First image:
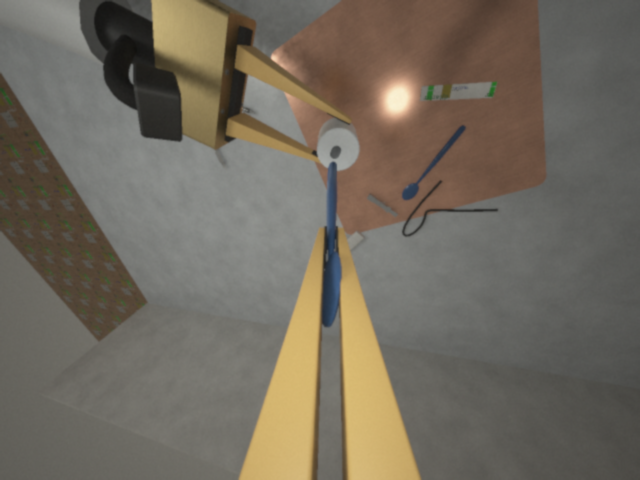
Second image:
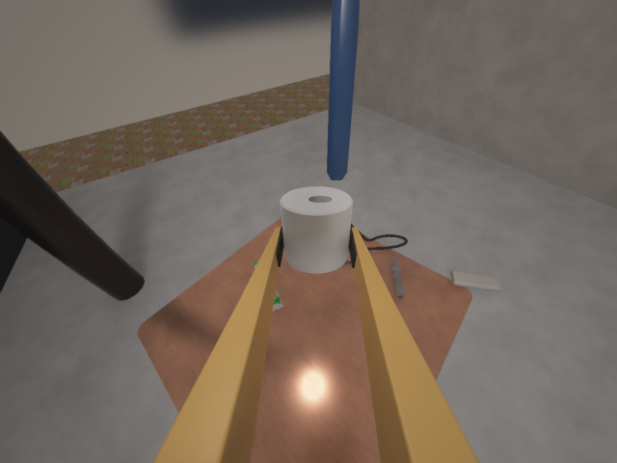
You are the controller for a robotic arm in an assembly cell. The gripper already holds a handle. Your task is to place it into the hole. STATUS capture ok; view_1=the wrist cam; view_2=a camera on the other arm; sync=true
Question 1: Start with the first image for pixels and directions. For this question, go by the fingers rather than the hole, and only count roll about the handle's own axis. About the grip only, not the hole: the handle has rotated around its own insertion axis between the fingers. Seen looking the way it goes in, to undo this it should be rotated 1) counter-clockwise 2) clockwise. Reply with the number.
1

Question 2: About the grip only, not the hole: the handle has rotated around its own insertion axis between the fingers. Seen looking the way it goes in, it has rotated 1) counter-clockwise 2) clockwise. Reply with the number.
2

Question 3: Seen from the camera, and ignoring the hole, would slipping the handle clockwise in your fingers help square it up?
No

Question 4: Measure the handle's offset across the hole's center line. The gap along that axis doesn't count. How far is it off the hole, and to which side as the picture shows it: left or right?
3 mm to the left

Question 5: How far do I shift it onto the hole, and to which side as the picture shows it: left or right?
3 mm to the right

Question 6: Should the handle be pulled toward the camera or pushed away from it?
pulled
